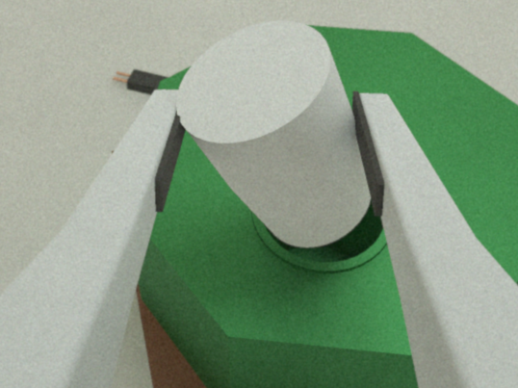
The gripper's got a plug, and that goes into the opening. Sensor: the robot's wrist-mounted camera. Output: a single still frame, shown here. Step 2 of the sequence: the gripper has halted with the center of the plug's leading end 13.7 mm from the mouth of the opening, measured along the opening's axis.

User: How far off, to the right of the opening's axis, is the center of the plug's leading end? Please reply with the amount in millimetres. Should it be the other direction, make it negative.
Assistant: -1.7
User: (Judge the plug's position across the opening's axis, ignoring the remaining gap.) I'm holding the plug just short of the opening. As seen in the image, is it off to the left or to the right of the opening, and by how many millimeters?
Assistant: To the left, 1.7 mm
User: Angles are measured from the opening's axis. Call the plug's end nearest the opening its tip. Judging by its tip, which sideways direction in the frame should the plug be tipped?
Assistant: Left
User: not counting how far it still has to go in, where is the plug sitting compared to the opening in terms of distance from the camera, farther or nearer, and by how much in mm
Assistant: nearer, 7.5 mm
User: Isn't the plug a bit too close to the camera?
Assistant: Yes
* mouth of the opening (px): (323, 207)
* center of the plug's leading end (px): (317, 197)
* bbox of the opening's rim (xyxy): [261, 158, 386, 262]
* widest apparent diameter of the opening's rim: 126 px
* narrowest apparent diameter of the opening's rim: 103 px
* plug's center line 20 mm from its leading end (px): (289, 146)
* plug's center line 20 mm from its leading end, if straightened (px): (322, 142)
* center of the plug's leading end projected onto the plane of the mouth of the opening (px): (314, 230)
